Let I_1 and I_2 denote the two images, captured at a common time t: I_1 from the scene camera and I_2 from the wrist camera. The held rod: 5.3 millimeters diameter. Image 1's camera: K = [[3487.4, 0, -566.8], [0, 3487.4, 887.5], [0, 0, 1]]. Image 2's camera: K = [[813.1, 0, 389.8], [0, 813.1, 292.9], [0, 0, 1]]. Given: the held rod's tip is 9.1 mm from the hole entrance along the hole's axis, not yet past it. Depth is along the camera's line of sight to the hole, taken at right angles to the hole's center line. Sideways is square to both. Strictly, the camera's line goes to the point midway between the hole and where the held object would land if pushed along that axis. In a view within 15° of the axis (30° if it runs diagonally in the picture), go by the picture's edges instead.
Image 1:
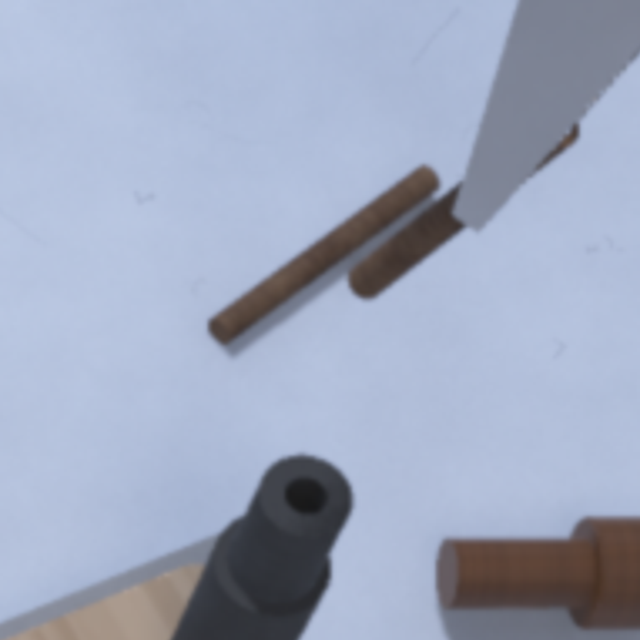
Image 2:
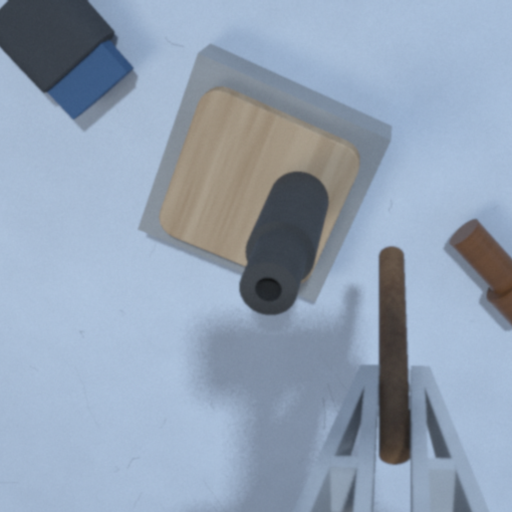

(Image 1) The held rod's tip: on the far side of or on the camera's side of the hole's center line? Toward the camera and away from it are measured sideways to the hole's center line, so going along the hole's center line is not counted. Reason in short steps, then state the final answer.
Image 1: tip at [364, 282], hole at [306, 495]
Image 2: tip at [391, 256], hole at [268, 289]
Let g be the gap along the axis, d the offset away from image 1's camera, and s the offset to the right in image 1
s ≈ -5.6 mm
In image 1 it looks 29.8 mm out along the axis: 0.54 g + 0.84 d + 0.01 s = 29.8
In image 2 it looks -14.6 mm out along the axis: 0.46 g - 0.49 d + 0.74 s = -14.6
Solving: g = 9.0 mm, d = 29.8 mm
Answer: far side
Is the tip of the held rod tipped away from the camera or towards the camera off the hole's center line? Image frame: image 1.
away
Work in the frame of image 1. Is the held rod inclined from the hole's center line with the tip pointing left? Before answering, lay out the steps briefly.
Tip at [364, 282]
20 mm back along its center line: [438, 224]
If it were straight, that would be at [404, 200]
The difference has a component of 41.7 px right
At about 7.58 px/mm, that's 41.7 / 7.58 = 5.5 mm
Its tail end leans asin(5.5 / 20) = 16° that way, so its tip points left
Answer: yes
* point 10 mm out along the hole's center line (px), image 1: [324, 459]
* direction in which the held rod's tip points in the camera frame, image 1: [-0.24, 0.23, 0.94]
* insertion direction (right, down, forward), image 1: [-0.02, 0.39, 0.92]
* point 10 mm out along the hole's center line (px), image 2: [261, 310]
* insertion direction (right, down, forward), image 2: [0.02, -0.44, 0.90]
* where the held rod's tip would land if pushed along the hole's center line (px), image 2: [392, 239]
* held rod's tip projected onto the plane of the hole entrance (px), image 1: [347, 318]
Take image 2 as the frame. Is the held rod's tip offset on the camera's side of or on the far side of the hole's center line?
camera's side
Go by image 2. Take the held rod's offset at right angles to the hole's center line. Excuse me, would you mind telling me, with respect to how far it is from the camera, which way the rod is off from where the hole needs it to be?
Too near the camera
